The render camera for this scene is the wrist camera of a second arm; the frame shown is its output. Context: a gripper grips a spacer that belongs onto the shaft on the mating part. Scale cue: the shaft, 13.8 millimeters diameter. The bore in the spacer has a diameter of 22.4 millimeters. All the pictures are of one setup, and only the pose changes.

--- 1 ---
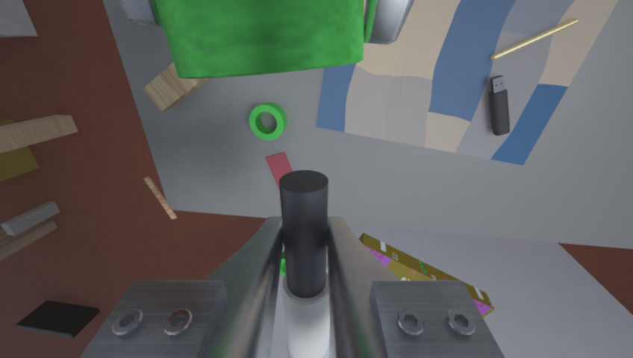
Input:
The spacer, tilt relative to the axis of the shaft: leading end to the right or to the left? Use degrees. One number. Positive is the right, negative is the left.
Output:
+4
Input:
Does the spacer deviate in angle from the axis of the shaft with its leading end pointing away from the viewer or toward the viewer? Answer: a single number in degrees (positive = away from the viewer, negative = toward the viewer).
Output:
-1
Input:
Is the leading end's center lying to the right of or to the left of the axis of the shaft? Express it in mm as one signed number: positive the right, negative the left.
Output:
-5.6
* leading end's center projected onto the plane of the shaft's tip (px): (283, 194)

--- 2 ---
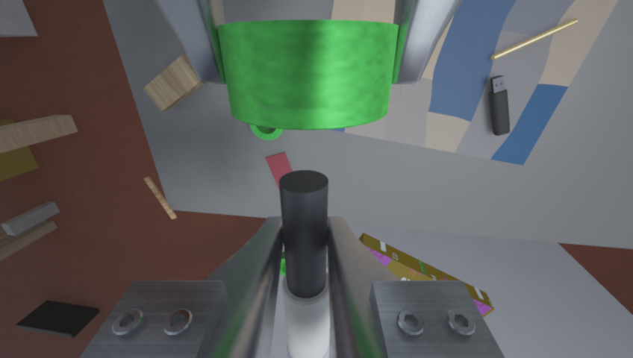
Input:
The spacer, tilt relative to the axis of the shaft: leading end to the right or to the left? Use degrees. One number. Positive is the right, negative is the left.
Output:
0
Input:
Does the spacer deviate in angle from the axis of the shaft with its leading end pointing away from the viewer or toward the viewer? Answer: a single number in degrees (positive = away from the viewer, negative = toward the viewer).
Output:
0
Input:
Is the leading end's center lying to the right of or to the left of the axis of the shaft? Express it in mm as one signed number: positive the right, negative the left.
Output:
+1.9
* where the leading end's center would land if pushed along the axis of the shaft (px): (310, 186)

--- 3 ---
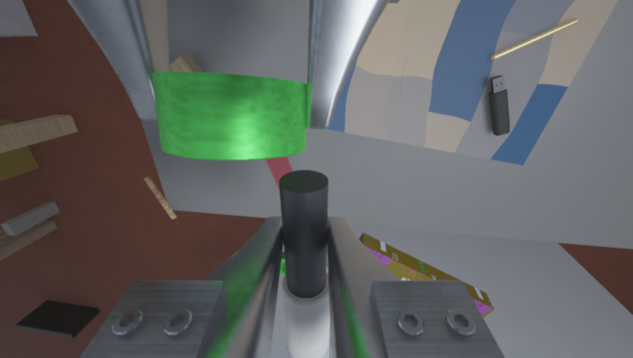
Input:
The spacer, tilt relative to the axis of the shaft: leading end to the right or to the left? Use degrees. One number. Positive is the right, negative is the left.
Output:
-5
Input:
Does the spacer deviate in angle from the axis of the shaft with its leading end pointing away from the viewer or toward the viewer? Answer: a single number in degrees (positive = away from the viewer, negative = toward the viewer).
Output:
-10
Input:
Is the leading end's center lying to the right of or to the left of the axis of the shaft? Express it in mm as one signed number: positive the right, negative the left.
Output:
-16.4
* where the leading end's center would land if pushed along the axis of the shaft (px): (244, 180)

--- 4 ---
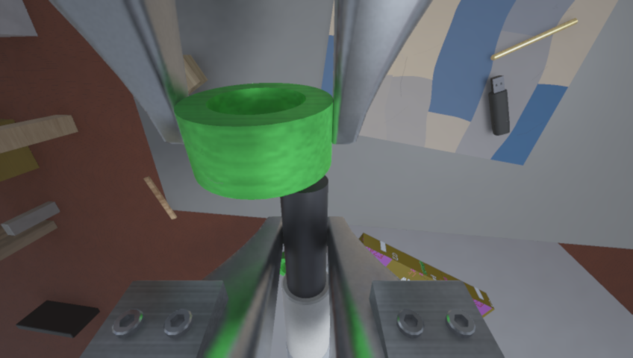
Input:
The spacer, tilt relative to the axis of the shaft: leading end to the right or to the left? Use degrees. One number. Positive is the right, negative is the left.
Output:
+1
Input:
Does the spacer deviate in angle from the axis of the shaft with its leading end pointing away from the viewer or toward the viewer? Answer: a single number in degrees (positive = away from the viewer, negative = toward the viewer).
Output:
+5
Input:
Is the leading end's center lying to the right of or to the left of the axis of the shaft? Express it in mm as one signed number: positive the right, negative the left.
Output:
-10.0
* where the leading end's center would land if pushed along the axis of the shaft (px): (267, 182)
